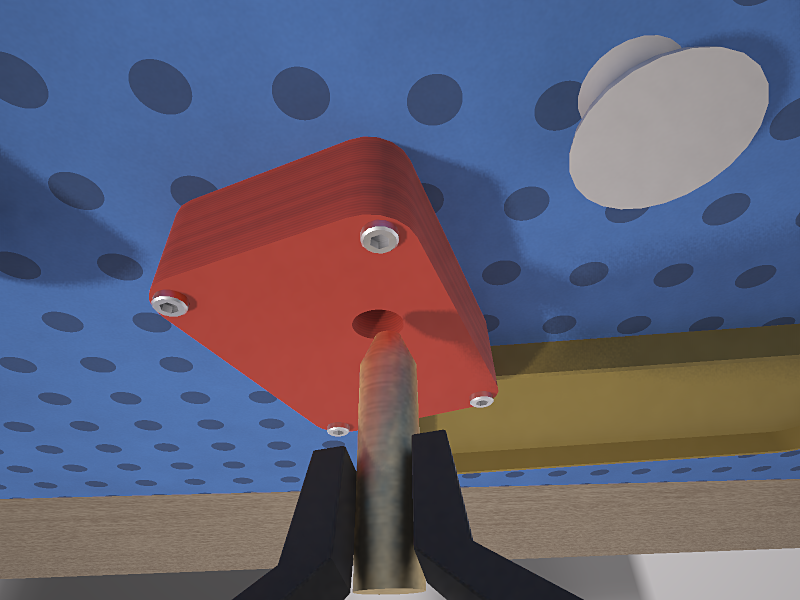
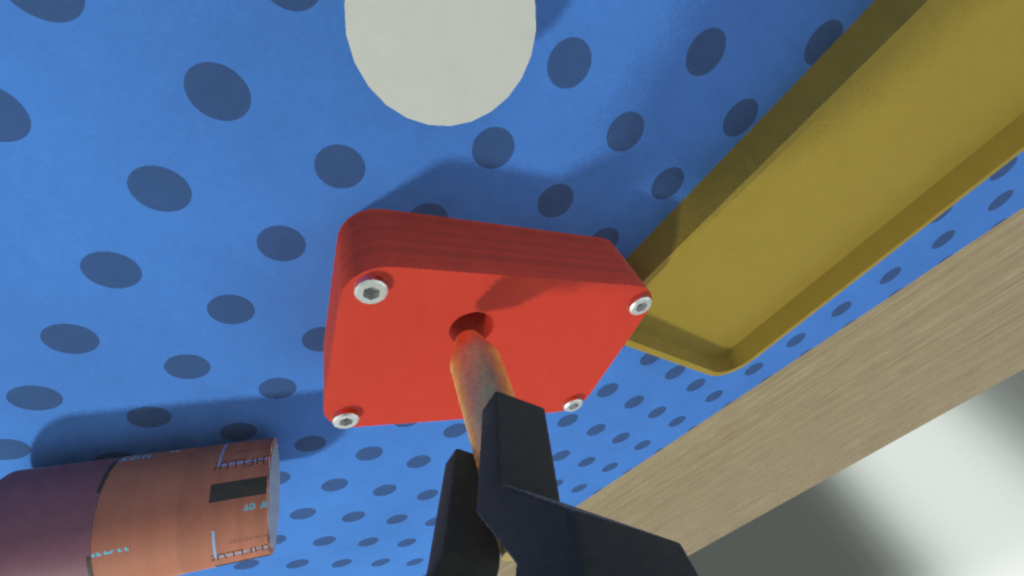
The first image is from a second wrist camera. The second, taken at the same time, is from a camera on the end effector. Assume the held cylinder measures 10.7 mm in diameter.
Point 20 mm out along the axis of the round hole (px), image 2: [494, 398]
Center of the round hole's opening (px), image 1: [378, 324]
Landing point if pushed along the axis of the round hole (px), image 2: [461, 317]
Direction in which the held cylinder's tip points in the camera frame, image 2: [-0.31, -0.68, 0.66]
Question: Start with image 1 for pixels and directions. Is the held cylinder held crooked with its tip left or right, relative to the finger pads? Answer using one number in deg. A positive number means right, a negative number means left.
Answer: +4
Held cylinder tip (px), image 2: [467, 337]
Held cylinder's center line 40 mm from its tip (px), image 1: [389, 569]
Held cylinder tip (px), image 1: [388, 337]
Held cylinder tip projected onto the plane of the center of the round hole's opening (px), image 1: [387, 311]
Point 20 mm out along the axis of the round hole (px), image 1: [379, 413]
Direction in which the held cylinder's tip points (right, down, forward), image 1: [-0.02, -0.81, 0.58]
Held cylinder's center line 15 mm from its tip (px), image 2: [485, 395]
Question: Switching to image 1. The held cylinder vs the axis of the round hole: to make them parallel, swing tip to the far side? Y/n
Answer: Yes
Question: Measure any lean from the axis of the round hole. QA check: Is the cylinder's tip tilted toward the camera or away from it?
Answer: The tip is tilted 2° toward the camera.
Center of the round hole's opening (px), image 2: [471, 328]
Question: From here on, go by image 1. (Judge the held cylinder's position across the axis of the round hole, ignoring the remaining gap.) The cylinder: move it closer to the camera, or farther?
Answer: Farther
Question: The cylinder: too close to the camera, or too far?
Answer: Too close
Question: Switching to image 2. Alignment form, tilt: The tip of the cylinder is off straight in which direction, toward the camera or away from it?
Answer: The tip is off straight by 3° toward the camera.
